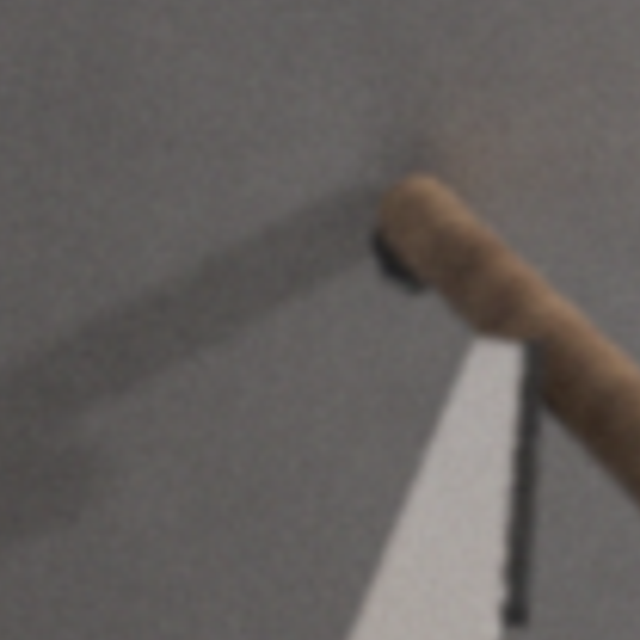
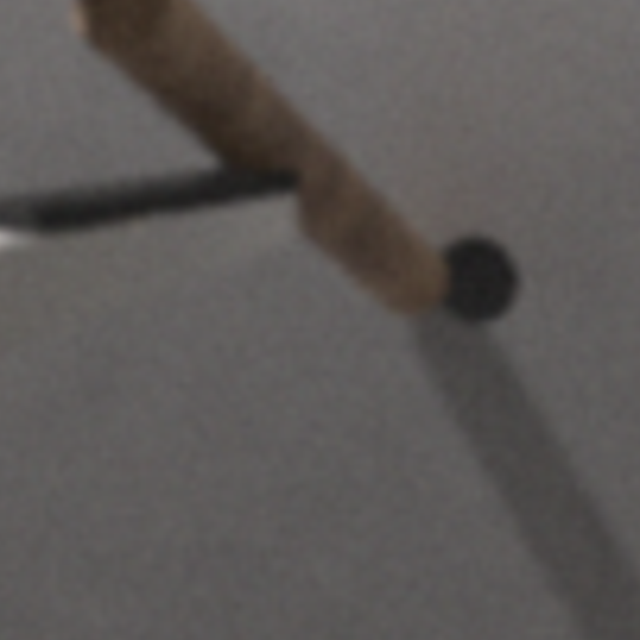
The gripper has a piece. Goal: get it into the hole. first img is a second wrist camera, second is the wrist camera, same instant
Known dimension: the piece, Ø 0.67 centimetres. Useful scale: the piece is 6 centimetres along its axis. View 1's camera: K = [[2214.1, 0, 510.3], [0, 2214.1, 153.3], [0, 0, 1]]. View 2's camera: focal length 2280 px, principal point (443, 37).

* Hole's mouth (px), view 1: (412, 252)
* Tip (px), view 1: (414, 213)
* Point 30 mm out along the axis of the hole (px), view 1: (381, 379)
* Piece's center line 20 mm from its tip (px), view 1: (495, 294)
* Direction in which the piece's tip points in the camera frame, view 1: [-0.36, -0.29, 0.89]
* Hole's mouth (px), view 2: (475, 280)
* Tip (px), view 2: (410, 280)
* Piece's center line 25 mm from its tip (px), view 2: (312, 185)
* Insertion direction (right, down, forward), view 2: [0.32, -0.01, 0.95]
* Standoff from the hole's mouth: 3 mm
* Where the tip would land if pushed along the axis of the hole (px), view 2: (423, 275)
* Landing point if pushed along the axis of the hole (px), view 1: (417, 201)

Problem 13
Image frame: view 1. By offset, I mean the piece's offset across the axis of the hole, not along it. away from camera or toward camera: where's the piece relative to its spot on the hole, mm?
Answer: toward camera, 5 mm

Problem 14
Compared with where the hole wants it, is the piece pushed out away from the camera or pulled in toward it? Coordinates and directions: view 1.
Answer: Pulled in

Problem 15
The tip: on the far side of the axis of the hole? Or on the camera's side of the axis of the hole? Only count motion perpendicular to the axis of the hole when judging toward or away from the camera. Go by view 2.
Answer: Far side

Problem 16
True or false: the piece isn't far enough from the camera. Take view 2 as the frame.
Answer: False

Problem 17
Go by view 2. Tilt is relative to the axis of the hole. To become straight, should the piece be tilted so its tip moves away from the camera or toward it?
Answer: It should be tilted so its tip moves toward the camera.
